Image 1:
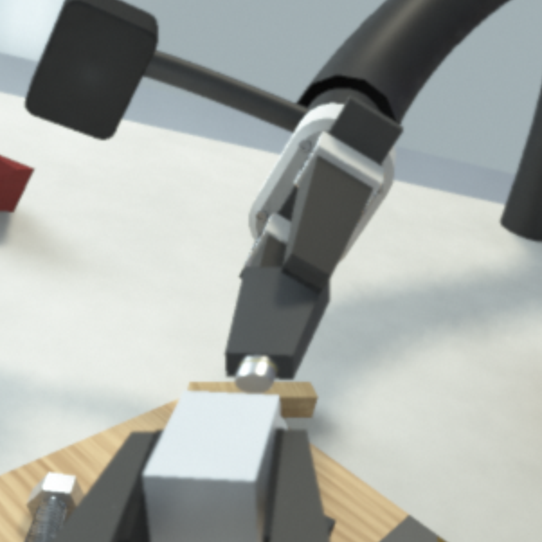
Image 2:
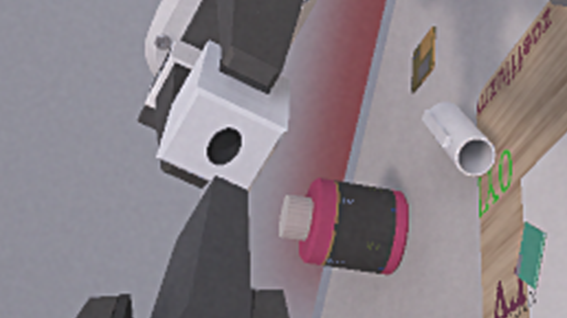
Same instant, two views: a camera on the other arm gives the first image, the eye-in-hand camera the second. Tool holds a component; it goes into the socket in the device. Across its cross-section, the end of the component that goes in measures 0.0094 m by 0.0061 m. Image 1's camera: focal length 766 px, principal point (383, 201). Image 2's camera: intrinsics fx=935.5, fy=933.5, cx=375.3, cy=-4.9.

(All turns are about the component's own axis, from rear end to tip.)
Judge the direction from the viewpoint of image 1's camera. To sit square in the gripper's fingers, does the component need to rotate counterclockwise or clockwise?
clockwise
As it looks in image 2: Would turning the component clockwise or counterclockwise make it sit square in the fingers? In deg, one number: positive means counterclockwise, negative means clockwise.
31
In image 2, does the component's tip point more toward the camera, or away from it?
away
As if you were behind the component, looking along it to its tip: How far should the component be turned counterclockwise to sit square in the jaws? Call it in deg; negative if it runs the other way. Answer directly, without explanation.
31
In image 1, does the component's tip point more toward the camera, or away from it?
toward
